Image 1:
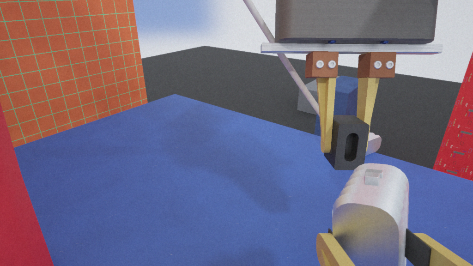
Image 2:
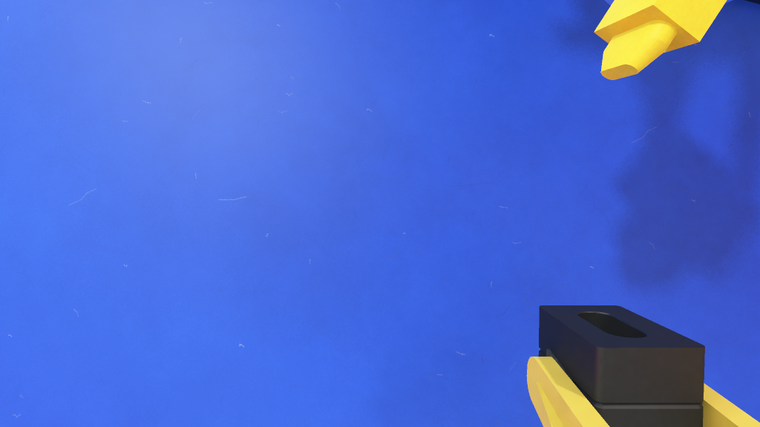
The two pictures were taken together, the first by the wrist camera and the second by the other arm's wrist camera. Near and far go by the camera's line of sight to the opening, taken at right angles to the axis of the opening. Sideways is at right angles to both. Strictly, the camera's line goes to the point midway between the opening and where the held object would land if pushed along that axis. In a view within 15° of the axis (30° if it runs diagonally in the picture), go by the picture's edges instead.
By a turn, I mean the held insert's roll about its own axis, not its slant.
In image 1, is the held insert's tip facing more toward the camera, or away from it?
away

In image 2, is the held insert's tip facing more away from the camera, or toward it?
toward

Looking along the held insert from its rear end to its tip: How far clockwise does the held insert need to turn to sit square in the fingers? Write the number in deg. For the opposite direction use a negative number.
7
